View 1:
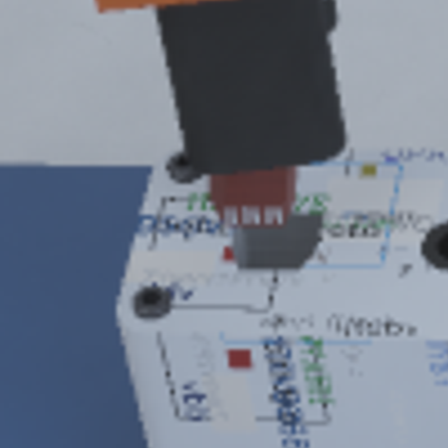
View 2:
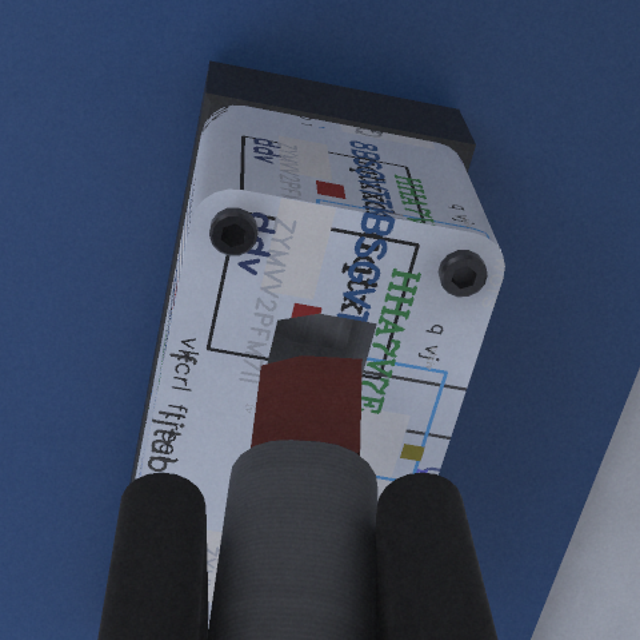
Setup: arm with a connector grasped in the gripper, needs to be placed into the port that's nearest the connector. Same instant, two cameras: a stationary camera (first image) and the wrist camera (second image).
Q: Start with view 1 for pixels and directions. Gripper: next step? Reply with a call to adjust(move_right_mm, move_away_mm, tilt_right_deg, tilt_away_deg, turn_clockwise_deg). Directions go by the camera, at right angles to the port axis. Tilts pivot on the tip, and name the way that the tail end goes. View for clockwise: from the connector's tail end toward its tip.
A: adjust(2.1, 1.3, -10, 6, 11)
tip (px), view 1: [252, 196]
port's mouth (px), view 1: [275, 241]
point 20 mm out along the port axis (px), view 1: [256, 147]
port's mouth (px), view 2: [317, 359]
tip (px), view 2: [310, 394]
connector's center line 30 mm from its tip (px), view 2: [295, 597]
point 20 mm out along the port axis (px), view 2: [325, 448]
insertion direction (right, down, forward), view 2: [0.00, -0.43, 0.90]
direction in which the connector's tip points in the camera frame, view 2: [0.09, -0.59, 0.81]
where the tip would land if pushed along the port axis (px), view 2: [306, 346]
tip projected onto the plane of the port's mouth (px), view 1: [262, 249]
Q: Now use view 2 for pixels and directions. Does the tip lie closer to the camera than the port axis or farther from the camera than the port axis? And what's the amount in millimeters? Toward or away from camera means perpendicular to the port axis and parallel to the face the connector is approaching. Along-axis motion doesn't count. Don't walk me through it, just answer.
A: closer, 2.1 mm
